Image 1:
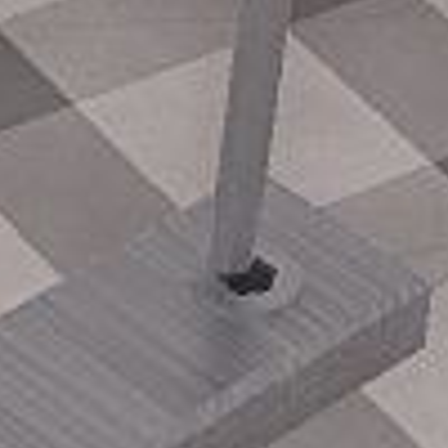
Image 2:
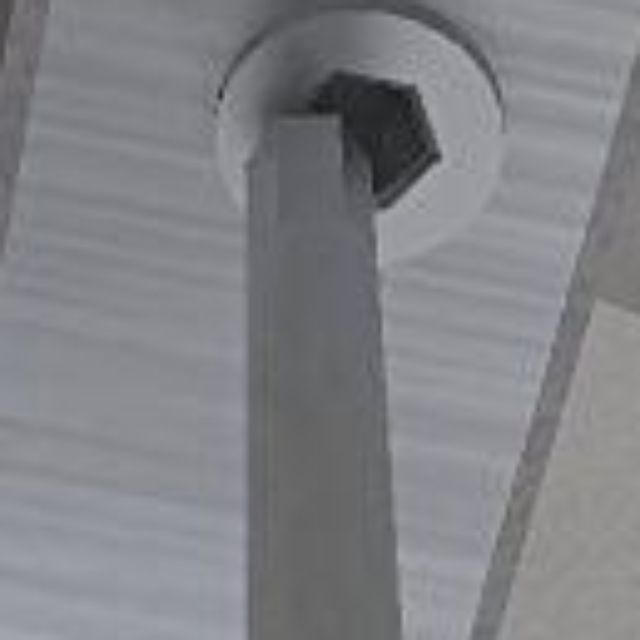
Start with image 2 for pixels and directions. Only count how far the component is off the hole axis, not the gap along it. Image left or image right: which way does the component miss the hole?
Image left
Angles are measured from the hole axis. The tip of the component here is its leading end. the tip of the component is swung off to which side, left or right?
left
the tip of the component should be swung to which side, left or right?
right
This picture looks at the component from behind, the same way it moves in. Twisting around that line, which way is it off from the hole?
Counterclockwise.
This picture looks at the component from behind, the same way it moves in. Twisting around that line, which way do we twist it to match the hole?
Clockwise.
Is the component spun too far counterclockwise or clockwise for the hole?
Counterclockwise
